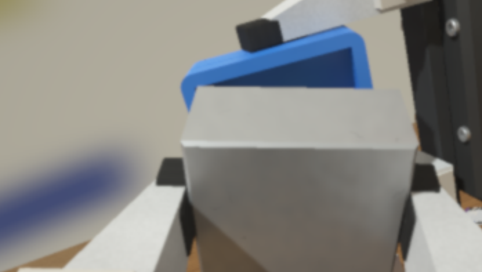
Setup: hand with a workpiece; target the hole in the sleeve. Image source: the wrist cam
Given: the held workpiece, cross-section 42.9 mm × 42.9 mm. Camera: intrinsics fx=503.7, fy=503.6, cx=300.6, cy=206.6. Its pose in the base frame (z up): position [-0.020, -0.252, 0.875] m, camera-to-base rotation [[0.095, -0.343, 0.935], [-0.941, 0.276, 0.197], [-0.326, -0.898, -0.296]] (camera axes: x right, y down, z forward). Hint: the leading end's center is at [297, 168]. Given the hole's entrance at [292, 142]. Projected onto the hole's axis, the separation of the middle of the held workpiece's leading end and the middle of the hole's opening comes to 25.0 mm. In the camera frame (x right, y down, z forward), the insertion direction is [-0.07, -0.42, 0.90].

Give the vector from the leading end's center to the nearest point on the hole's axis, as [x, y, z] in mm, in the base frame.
[0.2, 0.3, -1.5]
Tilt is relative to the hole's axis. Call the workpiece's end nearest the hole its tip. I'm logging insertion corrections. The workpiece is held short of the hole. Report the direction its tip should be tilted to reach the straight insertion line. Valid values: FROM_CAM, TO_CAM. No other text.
FROM_CAM
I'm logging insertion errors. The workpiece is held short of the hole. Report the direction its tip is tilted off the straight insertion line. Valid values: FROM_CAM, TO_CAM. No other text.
TO_CAM
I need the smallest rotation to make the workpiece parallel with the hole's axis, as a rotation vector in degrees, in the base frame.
[-3, 13, 8]
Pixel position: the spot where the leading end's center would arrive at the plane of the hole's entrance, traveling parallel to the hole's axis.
[291, 137]
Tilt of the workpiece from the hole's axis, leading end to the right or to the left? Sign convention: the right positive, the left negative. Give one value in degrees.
6
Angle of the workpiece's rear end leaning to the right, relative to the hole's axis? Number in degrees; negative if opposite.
-6
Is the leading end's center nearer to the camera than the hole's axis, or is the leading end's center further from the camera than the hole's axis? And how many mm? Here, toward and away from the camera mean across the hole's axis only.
1.5 mm nearer
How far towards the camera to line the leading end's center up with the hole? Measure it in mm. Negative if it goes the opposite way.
-1.5
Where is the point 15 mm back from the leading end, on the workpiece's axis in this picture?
[297, 208]
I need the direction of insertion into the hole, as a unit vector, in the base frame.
[0.98, 0.13, 0.13]
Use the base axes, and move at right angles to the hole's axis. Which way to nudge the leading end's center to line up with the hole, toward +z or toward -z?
-z
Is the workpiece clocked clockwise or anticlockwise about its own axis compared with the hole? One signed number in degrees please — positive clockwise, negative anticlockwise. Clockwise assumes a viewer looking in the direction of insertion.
14
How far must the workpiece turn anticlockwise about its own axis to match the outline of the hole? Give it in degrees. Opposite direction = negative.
14
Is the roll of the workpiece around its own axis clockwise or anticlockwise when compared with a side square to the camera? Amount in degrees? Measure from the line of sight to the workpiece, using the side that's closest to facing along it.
2° clockwise
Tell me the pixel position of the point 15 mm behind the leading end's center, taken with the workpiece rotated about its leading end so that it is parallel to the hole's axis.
[301, 193]
